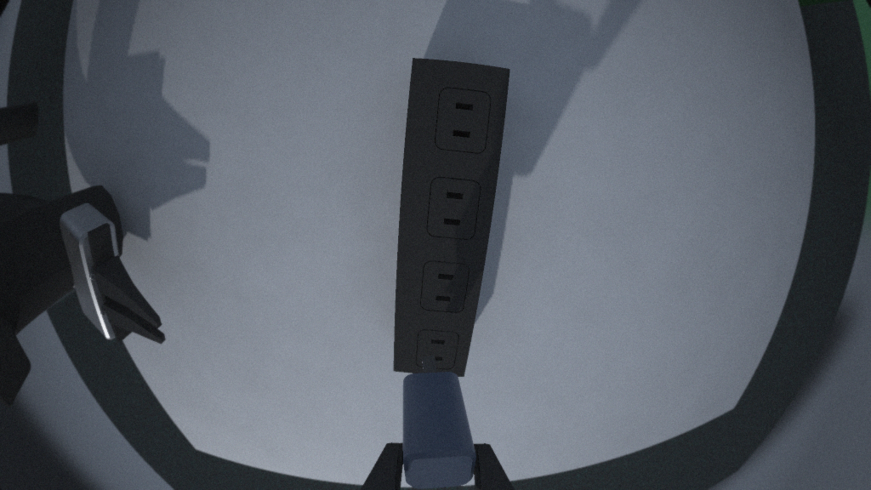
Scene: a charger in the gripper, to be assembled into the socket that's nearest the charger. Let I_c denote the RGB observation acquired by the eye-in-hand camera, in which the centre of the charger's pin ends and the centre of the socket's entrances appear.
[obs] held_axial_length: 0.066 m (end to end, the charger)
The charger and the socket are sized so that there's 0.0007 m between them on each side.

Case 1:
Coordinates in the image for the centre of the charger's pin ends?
(428, 366)

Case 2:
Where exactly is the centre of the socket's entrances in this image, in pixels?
(436, 350)

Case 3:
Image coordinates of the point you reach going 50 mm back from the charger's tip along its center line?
(436, 441)

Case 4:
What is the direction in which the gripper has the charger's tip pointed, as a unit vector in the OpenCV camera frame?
[-0.09, -0.30, 0.95]

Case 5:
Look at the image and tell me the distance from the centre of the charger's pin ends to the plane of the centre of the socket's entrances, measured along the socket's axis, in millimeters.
20 mm

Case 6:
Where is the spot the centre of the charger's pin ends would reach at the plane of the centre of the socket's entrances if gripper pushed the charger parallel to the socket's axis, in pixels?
(429, 343)

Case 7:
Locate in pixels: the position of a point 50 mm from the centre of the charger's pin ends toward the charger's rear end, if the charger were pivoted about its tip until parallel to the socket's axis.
(424, 446)

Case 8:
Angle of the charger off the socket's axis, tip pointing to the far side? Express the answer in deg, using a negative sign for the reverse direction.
4

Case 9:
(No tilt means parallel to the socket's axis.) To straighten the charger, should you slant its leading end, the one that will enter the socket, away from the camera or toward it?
toward

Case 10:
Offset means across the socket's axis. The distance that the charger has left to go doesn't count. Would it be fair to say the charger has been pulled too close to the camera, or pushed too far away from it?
pulled

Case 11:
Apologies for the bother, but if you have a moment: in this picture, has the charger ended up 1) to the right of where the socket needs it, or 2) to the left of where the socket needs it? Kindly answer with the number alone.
2

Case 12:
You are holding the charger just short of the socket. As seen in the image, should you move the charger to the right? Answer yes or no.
Yes

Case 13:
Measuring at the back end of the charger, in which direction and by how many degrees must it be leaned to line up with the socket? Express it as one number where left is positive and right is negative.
+5°

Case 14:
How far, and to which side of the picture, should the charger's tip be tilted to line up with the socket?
5° to the right

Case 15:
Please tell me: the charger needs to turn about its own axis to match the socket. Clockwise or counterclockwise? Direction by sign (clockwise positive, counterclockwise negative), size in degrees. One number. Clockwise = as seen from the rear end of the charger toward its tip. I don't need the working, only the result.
5

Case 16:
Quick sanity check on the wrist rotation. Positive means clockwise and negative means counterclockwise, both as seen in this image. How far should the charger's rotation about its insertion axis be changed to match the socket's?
5°
